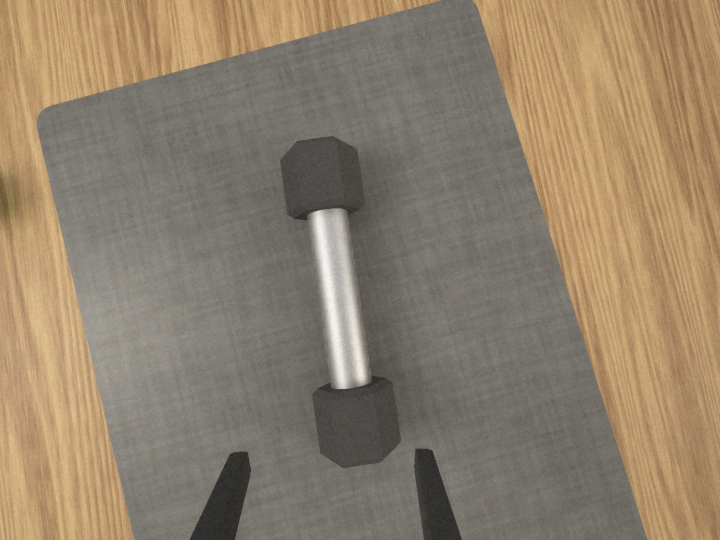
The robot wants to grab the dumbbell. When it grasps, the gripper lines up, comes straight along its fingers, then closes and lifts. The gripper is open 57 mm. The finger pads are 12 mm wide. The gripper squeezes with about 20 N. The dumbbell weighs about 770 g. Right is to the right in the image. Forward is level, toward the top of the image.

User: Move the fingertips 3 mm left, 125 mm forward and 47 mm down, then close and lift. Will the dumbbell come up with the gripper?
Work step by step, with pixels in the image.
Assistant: Open fingertips: [274, 155] and [391, 153]
Their height above the table: 64 mm
Way in: clear.
Between the pads: nothing. They close 24 mm short of it.
Answer: No.

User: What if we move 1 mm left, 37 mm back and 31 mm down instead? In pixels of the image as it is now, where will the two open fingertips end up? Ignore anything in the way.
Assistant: [264, 522] and [401, 519]

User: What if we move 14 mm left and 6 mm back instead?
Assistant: [209, 479] and [374, 476]
